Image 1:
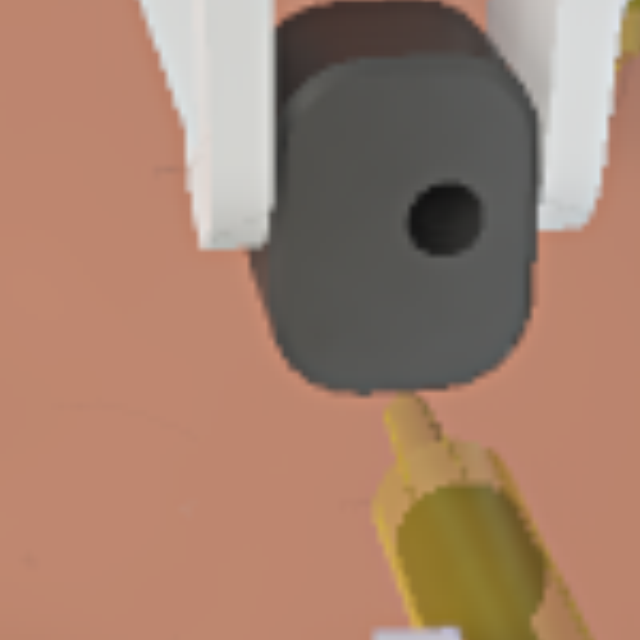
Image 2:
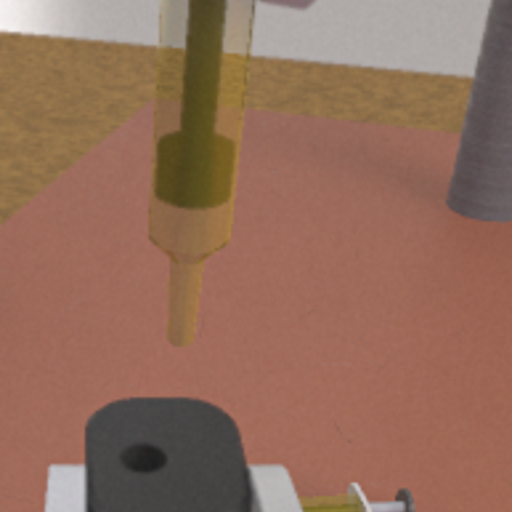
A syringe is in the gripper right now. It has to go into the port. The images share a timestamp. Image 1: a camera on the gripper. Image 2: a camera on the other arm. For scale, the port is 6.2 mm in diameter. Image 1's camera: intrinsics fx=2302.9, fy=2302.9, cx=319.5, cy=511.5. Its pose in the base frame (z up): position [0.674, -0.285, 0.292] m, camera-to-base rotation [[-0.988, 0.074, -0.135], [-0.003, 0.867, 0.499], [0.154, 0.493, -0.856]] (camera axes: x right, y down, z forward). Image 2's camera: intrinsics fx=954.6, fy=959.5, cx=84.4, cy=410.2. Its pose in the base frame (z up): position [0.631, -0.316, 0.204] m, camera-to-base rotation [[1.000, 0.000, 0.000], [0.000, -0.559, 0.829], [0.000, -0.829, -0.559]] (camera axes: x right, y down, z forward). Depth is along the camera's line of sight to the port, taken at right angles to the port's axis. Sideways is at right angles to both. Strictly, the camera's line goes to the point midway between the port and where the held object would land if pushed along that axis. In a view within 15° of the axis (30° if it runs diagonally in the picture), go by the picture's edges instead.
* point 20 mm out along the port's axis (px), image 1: [503, 325]
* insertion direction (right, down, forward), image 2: [0.00, 0.82, 0.57]
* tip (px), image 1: [406, 413]

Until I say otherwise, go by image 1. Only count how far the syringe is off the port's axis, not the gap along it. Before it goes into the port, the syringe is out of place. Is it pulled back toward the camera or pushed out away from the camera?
Pushed out

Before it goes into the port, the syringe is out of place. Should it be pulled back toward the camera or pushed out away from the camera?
Pulled back
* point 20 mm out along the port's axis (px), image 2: [149, 324]
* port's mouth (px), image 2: [143, 458]
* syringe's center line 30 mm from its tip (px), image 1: [490, 609]

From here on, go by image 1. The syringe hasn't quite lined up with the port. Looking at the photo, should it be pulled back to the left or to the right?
It should be pulled back to the right.

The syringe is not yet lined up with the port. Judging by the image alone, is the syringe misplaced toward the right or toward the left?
Toward the left
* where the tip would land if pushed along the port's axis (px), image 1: [379, 350]
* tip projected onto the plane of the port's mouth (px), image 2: [175, 410]

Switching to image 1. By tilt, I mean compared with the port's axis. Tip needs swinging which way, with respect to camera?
Toward the camera.

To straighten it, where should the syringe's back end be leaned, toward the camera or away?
It should be leaned away from the camera.
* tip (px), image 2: [180, 339]
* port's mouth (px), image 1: [445, 220]

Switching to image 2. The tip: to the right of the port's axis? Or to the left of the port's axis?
right

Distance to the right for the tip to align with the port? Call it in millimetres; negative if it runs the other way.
-4.0

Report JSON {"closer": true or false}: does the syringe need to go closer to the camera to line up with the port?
{"closer": true}

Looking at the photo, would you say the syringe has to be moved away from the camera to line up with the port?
No
